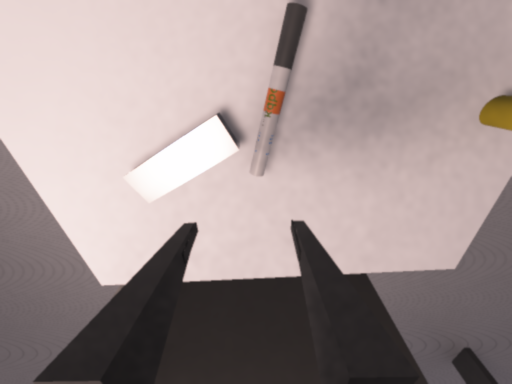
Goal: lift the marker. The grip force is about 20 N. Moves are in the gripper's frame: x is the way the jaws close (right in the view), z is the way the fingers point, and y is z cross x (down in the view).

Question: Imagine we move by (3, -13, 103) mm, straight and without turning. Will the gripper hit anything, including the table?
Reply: Yes

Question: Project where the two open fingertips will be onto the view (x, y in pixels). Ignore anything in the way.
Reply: (221, 156) and (279, 155)

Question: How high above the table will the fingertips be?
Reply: -1 mm

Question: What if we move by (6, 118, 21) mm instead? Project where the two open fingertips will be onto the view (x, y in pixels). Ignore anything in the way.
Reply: (226, 301) and (286, 300)

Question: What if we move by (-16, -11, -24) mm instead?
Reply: (155, 239) and (269, 236)

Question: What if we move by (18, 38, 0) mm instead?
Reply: (229, 264) and (311, 262)

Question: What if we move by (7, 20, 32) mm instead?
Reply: (218, 220) and (291, 218)

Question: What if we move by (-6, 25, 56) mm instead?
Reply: (209, 210) and (274, 208)

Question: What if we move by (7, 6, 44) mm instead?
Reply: (219, 199) and (290, 197)

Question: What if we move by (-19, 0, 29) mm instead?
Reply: (182, 203) and (260, 201)
